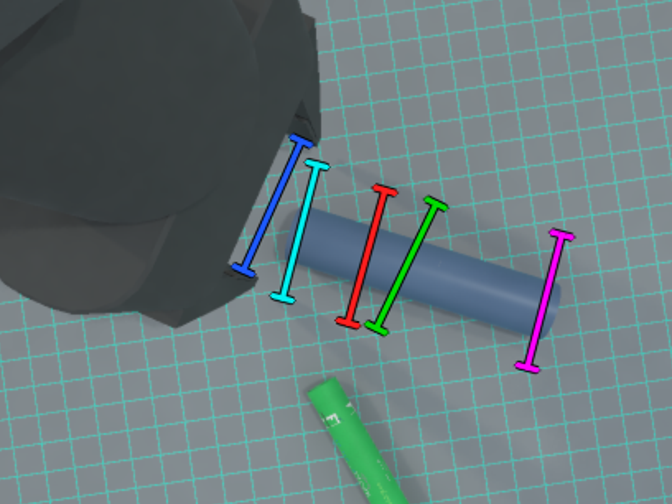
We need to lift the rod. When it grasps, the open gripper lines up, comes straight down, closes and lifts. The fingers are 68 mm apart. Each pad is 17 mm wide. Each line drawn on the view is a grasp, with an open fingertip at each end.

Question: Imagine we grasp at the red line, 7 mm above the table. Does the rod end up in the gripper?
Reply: Yes.
